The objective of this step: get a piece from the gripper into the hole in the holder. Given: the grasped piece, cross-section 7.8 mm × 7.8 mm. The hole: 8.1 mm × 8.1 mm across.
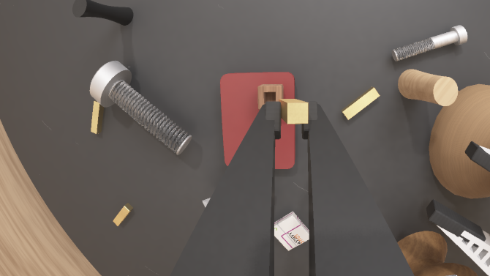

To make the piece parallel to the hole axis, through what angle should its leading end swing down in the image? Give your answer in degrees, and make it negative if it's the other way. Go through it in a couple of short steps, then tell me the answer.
Leading end at (286, 107)
30 mm back along its center line: (297, 113)
If it were straight, that would be at (282, 119)
The difference has a component of 6.1 px up in the image
At about 2.67 px/mm, that's 6.1 / 2.67 = 2.3 mm
Its tail end leans asin(2.3 / 30) = 4° that way, so its leading end points down in the image
Final answer: -4
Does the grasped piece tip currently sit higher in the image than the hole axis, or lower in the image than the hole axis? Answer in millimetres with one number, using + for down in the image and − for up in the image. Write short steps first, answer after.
Leading end at (286, 107), hole at (269, 97)
Gap along the axis ≈ 57.4 mm
Pushed straight in, it lands at (291, 94)
Its miss has a component of 3.6 px up in the image
Scale that way ≈ 1.47 px/mm
Offset = 3.6 / 1.47 = 2.4 mm
Final answer: -2.4
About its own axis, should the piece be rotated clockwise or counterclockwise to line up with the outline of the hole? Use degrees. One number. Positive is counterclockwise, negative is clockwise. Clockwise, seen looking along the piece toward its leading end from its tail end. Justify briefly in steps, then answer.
Across its leading end, its midline runs from (286, 98) to (286, 115)
Matched to the hole, that would run from (286, 98) to (286, 115)
So it's rolled about 0°
Final answer: 0
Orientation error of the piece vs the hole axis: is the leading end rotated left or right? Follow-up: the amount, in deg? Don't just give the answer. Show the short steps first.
Leading end at (286, 107)
30 mm back along its center line: (297, 113)
If it were straight, that would be at (282, 119)
The difference has a component of 15.0 px right
At about 2.71 px/mm, that's 15.0 / 2.71 = 5.5 mm
Its tail end leans asin(5.5 / 30) = 11° that way, so its leading end points left
Final answer: left, 11°
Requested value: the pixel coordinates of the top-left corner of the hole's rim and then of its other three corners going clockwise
(263, 92), (275, 91), (275, 103), (263, 103)
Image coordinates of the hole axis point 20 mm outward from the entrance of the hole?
(266, 101)
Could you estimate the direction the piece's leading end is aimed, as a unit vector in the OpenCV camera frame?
[-0.14, -0.14, 0.98]
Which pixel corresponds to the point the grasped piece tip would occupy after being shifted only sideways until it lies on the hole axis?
(256, 112)
